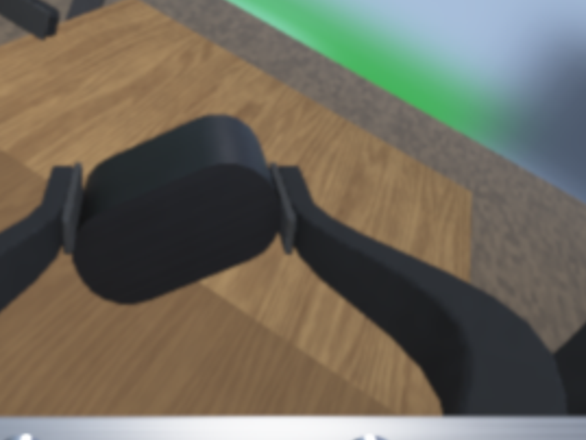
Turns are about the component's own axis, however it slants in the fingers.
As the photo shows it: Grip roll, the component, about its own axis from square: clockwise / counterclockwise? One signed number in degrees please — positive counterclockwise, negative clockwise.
26
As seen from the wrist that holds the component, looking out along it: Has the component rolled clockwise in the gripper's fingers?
No
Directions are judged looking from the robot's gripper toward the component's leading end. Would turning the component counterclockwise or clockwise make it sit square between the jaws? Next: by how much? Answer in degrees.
26° clockwise
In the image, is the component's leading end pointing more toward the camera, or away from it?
Away
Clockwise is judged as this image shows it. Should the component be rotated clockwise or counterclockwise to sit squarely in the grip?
Clockwise
